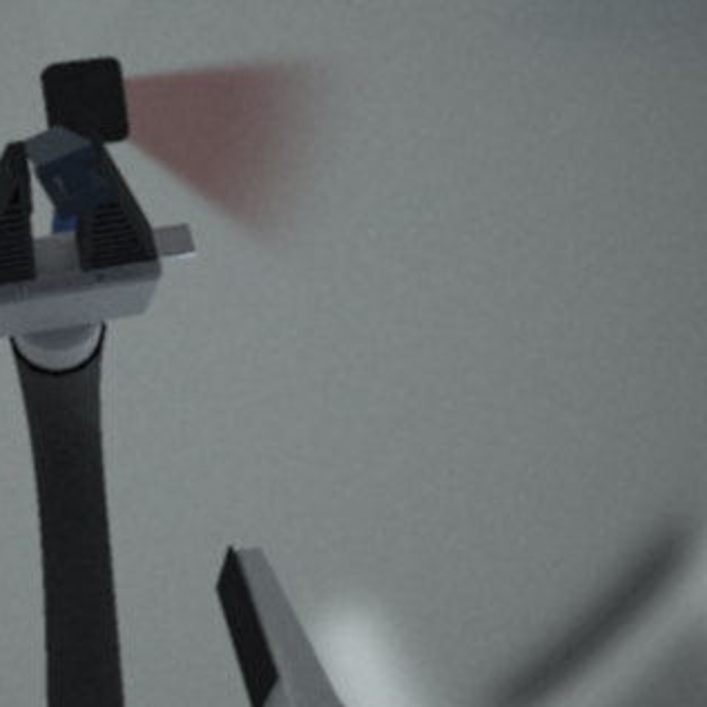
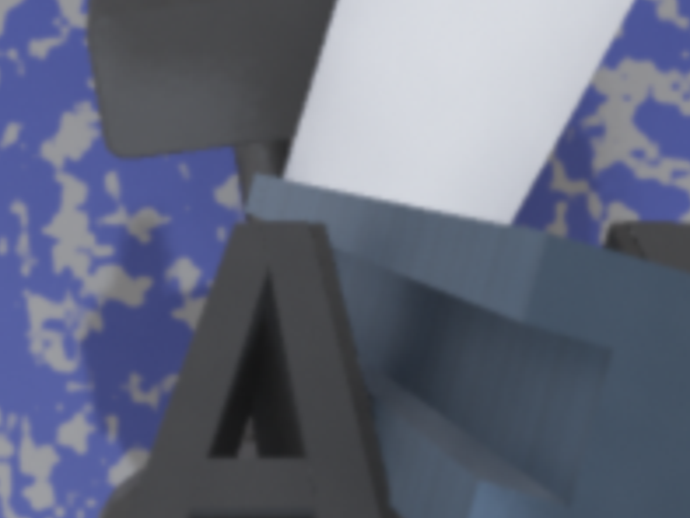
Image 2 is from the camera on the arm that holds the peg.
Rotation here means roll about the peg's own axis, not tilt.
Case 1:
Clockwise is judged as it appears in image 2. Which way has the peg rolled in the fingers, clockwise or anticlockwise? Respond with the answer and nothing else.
Clockwise
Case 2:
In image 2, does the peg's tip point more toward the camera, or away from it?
Away
